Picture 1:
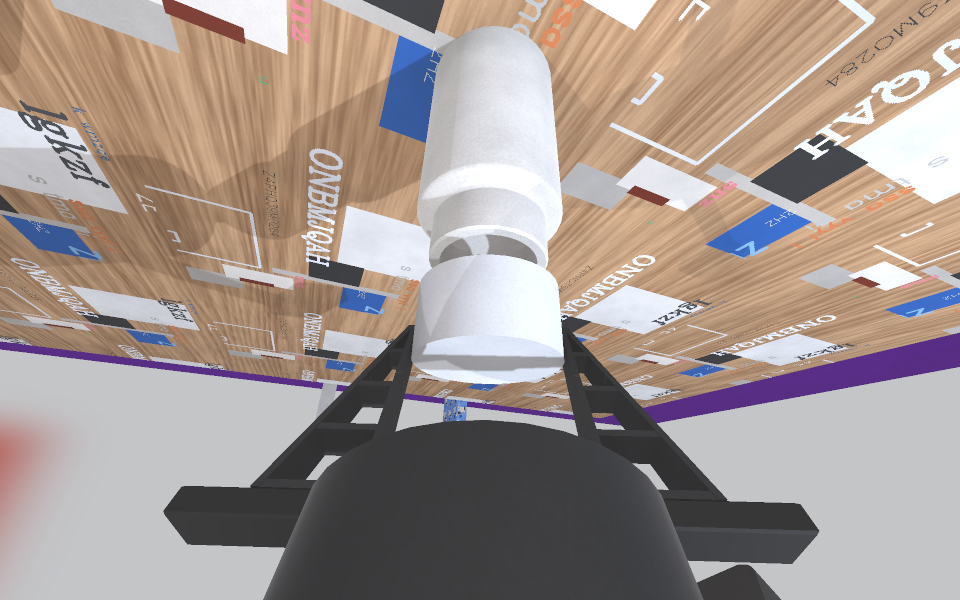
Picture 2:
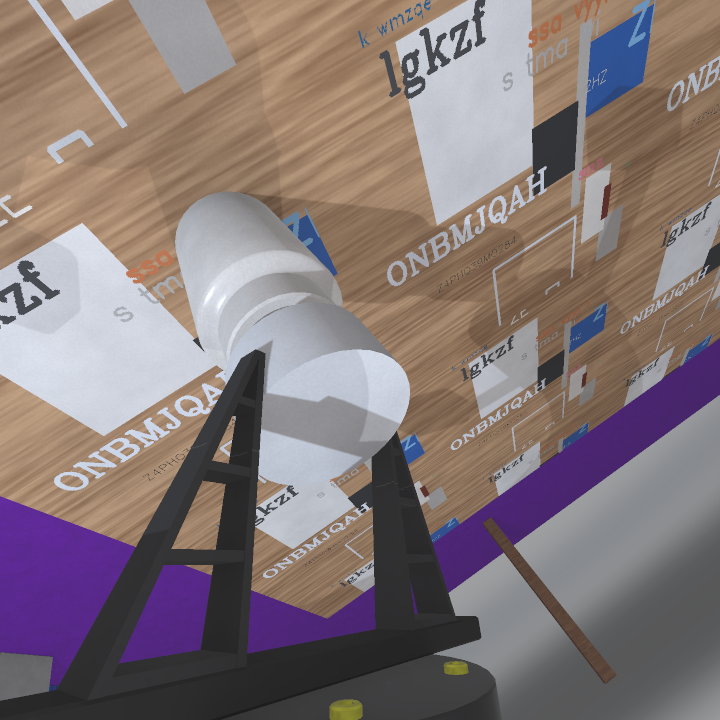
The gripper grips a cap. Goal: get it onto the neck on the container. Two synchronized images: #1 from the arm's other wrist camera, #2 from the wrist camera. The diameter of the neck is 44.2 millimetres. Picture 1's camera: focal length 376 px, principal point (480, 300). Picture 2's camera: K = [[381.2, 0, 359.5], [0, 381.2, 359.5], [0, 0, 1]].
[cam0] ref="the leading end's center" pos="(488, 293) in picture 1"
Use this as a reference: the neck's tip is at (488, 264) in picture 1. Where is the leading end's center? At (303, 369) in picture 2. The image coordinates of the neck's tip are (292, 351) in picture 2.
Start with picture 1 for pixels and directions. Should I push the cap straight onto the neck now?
Yes. It's lined up and straight, so slide it straight on.
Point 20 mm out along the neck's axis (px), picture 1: (486, 313)
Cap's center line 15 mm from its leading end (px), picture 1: (487, 331)
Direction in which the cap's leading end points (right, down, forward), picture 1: [0.03, -0.89, 0.46]
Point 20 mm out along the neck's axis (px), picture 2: (312, 385)
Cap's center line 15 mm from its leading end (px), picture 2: (319, 398)
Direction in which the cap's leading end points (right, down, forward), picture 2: [-0.43, -0.55, 0.71]
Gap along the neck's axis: 11.8 mm
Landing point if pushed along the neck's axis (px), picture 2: (292, 350)
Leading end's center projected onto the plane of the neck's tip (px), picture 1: (489, 265)
